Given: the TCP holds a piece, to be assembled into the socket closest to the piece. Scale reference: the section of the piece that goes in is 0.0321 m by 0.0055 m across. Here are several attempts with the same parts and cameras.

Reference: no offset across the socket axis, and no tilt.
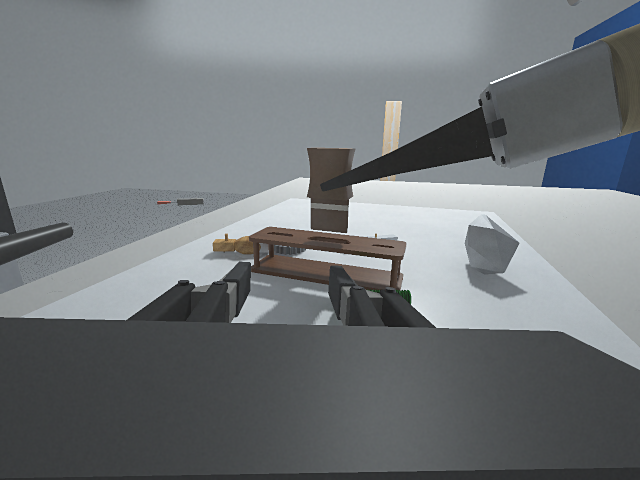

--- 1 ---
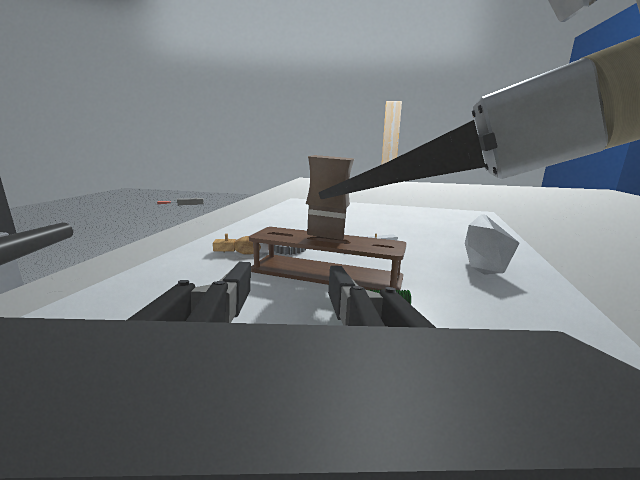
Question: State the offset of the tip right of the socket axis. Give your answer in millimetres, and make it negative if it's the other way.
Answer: -3.1
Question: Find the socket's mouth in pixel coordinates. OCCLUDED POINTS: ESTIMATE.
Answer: [329, 239]
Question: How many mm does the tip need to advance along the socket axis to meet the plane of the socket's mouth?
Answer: 1.0 mm

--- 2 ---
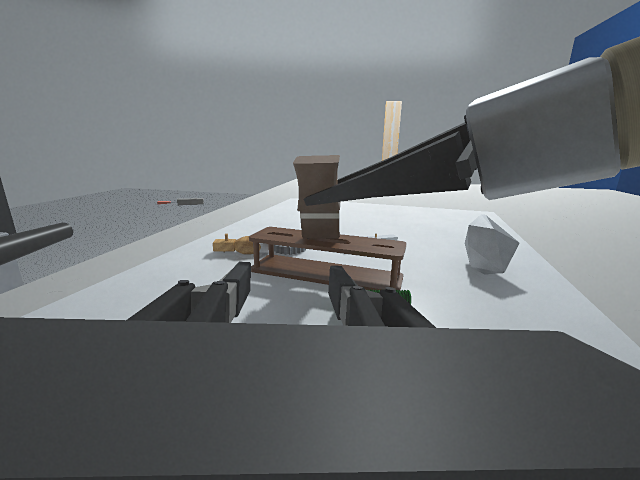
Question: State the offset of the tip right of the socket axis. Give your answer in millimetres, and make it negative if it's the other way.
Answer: -7.0
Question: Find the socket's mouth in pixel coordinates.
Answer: [329, 239]
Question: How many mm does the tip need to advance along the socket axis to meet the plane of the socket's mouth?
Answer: 1.3 mm

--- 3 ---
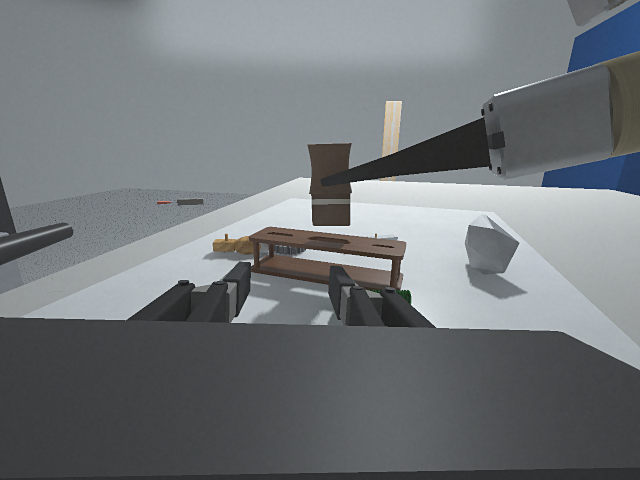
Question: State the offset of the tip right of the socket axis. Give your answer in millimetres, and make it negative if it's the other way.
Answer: 1.6
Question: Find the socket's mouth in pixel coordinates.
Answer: [329, 239]
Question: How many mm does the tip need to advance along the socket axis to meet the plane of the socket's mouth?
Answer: 11.3 mm

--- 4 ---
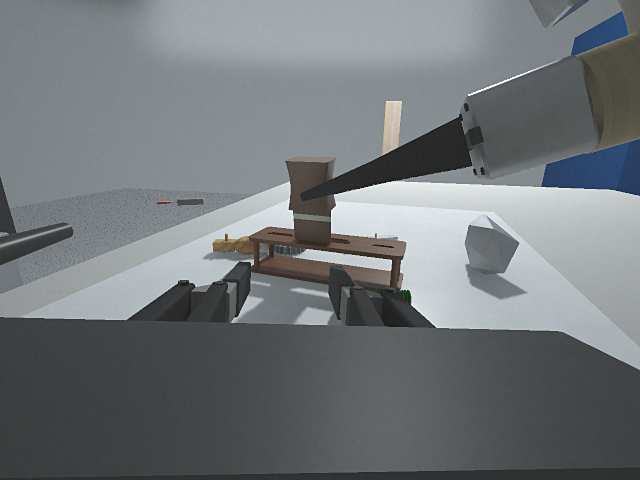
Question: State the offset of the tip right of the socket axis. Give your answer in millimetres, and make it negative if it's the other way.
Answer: -13.0
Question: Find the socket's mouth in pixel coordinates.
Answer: [329, 239]
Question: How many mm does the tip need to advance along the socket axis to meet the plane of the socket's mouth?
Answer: 0.5 mm

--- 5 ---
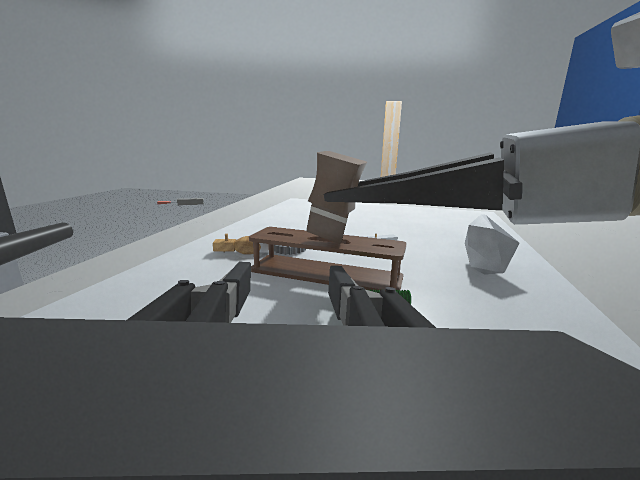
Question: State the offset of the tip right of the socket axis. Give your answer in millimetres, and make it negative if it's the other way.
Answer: -4.2
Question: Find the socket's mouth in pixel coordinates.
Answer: [329, 239]
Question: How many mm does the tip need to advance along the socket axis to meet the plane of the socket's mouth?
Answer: 3.6 mm

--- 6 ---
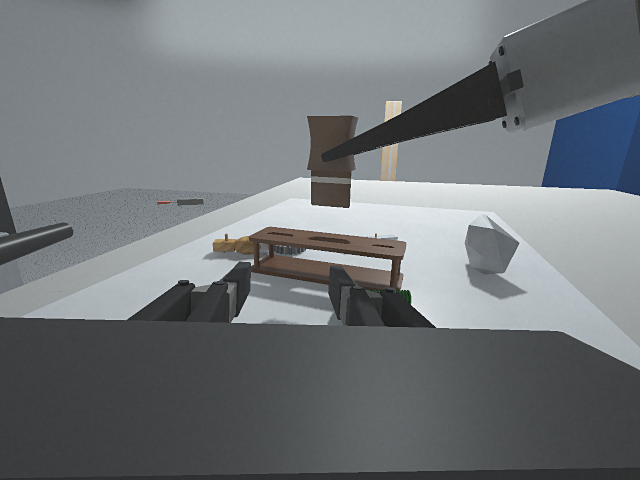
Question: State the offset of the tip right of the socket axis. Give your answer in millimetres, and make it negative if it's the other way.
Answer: 0.6
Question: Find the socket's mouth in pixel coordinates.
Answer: [329, 239]
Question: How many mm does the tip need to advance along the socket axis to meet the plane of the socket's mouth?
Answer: 29.9 mm

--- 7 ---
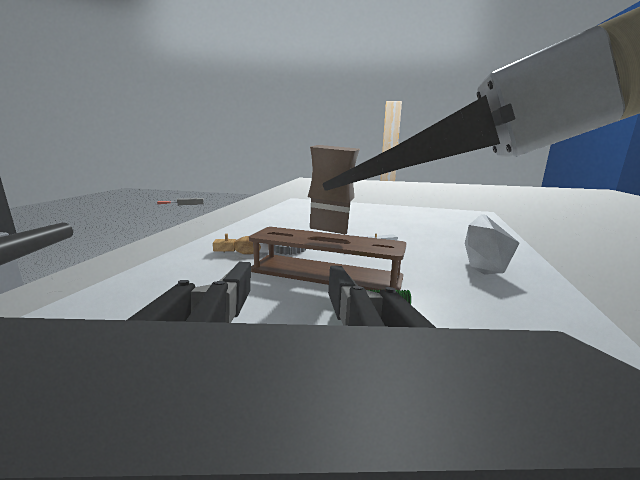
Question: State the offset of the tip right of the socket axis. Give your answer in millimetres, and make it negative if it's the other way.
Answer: -0.6
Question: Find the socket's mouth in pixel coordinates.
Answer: [329, 239]
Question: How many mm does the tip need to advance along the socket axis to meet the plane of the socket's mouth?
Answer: 8.7 mm
